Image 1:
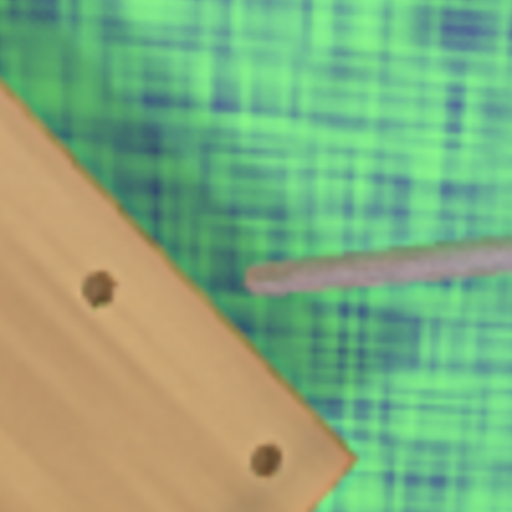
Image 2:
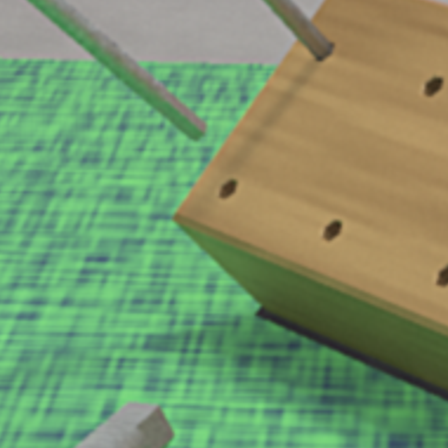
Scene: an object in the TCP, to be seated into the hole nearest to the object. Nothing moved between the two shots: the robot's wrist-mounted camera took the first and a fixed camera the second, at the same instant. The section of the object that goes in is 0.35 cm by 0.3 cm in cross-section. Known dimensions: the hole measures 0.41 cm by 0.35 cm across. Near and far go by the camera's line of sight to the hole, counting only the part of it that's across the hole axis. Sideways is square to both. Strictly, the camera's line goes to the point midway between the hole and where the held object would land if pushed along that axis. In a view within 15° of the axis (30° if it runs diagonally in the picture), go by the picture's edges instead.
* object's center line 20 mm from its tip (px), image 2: (115, 59)

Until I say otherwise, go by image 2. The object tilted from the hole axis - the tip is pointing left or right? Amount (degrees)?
4° right

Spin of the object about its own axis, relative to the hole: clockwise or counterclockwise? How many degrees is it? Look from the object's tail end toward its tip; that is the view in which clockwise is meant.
Hard to tell from this view: probably between 31° clockwise and 8° counterclockwise. I'd look again from closer, or from another side.
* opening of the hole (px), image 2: (331, 230)

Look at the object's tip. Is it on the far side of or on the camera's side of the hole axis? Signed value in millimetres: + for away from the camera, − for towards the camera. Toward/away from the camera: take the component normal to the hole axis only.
-1
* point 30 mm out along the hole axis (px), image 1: (224, 304)
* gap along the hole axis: 31 mm
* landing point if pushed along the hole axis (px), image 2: (316, 250)
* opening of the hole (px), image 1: (100, 288)

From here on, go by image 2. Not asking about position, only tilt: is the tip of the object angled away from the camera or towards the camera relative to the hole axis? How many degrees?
4° away

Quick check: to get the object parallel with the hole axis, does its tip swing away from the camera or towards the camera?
towards
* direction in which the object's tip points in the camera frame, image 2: [0.57, 0.33, 0.75]
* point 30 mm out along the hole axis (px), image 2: (219, 115)
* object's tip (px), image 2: (199, 132)
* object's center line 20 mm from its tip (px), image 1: (359, 268)
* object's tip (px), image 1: (258, 278)
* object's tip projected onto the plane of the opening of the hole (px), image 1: (128, 264)

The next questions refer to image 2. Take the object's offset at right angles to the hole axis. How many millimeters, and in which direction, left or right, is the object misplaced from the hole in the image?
4 mm, left

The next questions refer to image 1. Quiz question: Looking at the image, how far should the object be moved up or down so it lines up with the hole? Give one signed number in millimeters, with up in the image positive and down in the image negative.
-3 mm

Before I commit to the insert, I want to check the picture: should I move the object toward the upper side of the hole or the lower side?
Move it toward the lower side in the picture.
